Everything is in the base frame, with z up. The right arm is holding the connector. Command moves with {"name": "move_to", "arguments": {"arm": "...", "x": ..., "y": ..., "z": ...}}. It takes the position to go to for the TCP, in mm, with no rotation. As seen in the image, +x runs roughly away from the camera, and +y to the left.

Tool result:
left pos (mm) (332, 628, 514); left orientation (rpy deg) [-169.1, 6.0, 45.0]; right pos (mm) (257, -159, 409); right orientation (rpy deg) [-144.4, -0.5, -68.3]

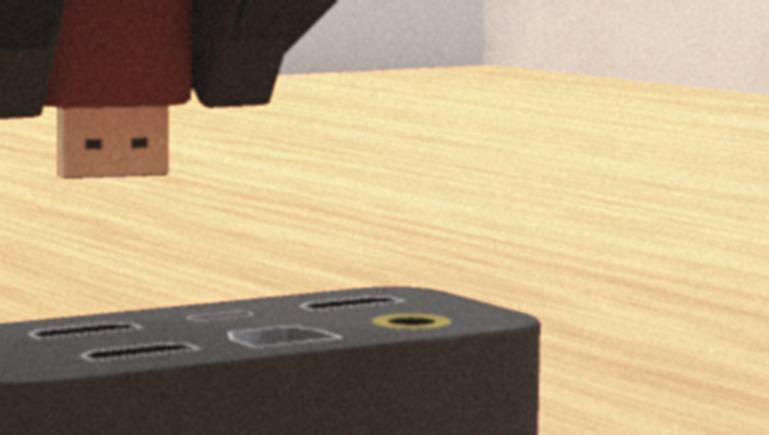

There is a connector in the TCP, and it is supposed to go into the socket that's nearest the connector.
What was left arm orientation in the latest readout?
[-169.1, 6.0, 45.0]
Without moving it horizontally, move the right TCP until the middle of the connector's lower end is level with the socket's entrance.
{"name": "move_to", "arguments": {"arm": "right", "x": 257, "y": -159, "z": 386}}
